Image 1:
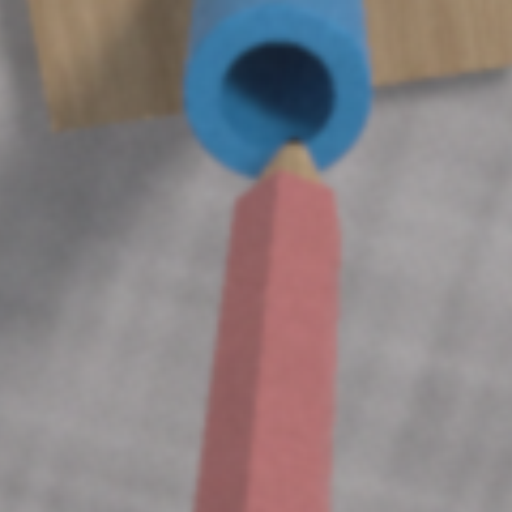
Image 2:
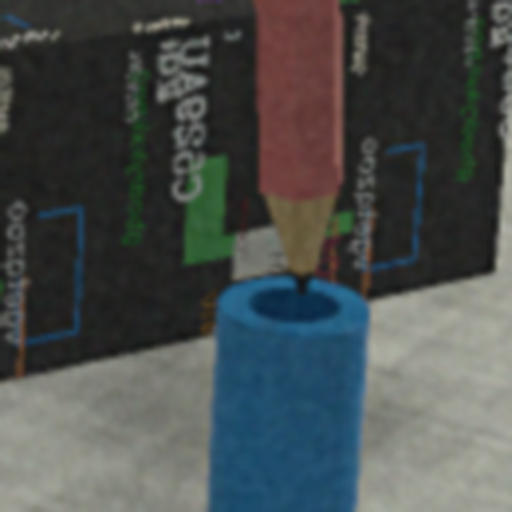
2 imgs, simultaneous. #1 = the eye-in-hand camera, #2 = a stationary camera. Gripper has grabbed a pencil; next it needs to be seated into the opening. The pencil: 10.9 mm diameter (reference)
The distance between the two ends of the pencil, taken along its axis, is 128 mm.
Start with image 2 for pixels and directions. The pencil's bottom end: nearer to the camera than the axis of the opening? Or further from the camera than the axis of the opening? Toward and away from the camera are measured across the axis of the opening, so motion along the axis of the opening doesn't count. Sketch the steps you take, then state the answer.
Image 2: leading end at (302, 294), opening at (293, 304)
Image 1: leading end at (294, 140), opening at (277, 95)
Let g be the gap along the axis, d the offset away from image 2's camera, and s the offset to the right in image 2
s ≈ 1.0 mm
In image 2 it looks 1.4 mm out along the axis: 0.93 g + 0.38 d = 1.4
In image 1 it looks 4.5 mm out along the axis: 0.37 g - 0.91 d - 0.2 s = 4.5
Solving: g = 3.1 mm, d = -3.9 mm
Final answer: nearer
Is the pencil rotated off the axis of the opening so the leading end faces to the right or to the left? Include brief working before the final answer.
Leading end at (302, 294)
30 mm back along its center line: (299, 71)
If it were straight, that would be at (316, 63)
The difference has a component of 16.8 px to the left
At about 8.3 px/mm, that's 16.8 / 8.3 = 2.0 mm
Its tail end leans asin(2.0 / 30) = 4° that way, so its leading end points to the right
Final answer: right
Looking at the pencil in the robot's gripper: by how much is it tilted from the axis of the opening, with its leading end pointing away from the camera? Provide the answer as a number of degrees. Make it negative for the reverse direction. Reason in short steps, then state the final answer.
If it were straight, the pencil would be seen about 68° from end-on
It's seen about 63° from end-on
Its tail end leans 68 - 63 = 5° nearer to the camera, so its leading end points further from the camera
Final answer: 5
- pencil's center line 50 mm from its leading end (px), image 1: (268, 451)
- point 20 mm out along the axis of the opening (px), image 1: (277, 175)
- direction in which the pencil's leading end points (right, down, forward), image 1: [0.02, -0.32, 0.95]
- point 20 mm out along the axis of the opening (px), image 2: (303, 154)
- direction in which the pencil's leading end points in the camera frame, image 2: [0.02, 0.93, 0.38]
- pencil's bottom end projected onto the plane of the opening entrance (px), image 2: (301, 317)
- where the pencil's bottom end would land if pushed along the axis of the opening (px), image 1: (294, 128)
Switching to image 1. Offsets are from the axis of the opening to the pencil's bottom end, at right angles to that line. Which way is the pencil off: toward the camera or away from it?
Away from the camera, 3.6 mm.
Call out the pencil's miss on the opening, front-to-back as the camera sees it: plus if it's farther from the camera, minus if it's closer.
+3.6 mm
